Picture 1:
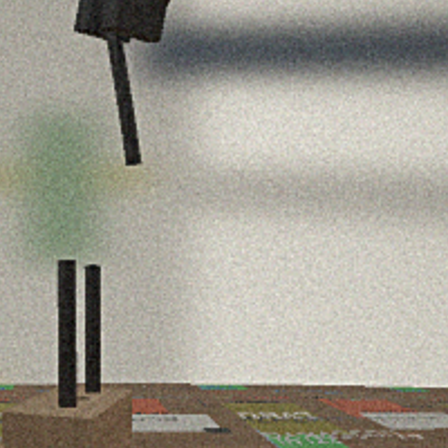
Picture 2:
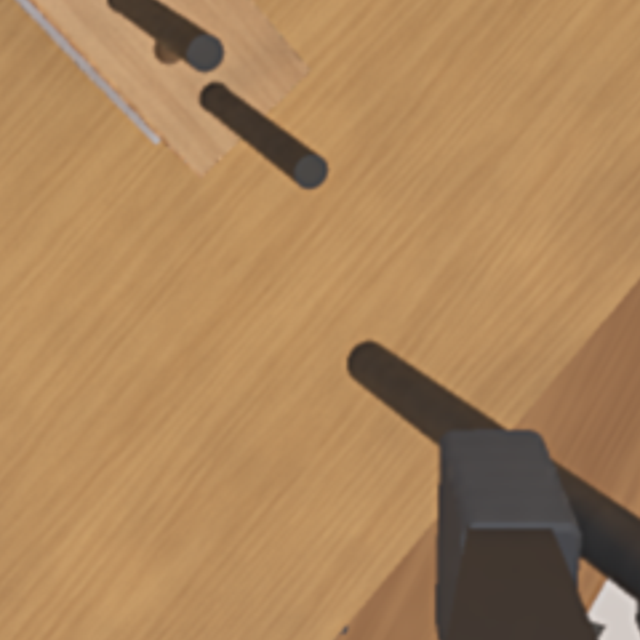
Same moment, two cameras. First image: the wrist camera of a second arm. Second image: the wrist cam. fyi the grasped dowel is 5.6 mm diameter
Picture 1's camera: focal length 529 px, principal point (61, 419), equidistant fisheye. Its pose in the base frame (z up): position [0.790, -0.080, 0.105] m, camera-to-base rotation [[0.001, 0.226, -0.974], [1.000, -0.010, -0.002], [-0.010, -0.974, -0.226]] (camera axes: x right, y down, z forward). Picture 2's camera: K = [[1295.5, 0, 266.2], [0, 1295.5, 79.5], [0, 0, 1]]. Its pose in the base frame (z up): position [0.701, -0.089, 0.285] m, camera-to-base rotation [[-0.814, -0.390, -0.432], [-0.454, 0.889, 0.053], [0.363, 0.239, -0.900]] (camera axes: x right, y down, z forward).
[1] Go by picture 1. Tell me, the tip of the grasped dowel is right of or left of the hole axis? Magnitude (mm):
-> right, 18.2 mm
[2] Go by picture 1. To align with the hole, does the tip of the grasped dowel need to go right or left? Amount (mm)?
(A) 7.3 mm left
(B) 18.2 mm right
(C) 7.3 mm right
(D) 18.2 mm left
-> D
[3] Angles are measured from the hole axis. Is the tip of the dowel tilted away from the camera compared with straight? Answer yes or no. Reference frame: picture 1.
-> yes
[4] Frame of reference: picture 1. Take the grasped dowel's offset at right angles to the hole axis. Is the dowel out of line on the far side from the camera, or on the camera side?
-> On the far side from the camera, 13.0 mm.
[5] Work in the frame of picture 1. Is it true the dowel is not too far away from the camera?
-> No
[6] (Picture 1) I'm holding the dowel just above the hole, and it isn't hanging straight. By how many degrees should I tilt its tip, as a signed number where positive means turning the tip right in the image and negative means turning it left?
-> -7°
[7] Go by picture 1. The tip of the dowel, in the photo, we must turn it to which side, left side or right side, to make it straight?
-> left
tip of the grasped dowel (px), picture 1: (134, 165)
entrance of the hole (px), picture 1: (81, 398)
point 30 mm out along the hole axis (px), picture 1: (80, 306)
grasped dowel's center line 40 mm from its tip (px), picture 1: (117, 57)
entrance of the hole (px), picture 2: (170, 48)
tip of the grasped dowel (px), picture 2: (367, 362)
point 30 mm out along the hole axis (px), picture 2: (227, 90)
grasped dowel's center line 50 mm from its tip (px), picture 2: (570, 509)
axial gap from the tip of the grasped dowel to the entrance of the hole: 80.1 mm
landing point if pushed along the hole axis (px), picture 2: (174, 168)
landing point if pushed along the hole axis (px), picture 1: (134, 392)
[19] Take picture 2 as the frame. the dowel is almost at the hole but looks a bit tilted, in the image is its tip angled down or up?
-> its tip is angled down.
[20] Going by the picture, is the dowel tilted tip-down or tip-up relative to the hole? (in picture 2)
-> tip-down
